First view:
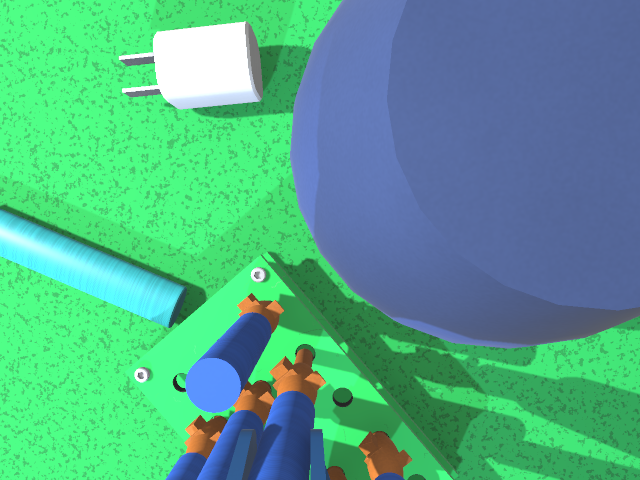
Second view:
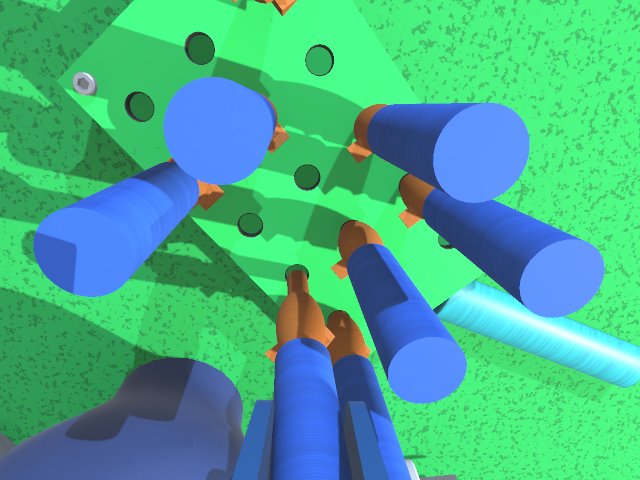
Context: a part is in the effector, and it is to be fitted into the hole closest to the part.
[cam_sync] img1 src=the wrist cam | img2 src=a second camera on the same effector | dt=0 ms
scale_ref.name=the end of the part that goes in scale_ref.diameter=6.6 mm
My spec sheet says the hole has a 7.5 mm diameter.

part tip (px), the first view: x=304, y=356
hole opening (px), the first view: x=305, y=353
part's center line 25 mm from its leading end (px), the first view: x=299, y=383
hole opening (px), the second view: x=296, y=275
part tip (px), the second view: x=297, y=278
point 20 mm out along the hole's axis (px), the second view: x=299, y=304
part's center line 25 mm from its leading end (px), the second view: x=299, y=317
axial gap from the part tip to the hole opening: 2.8 mm
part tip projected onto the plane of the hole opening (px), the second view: x=296, y=275
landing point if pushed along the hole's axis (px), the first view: x=305, y=354
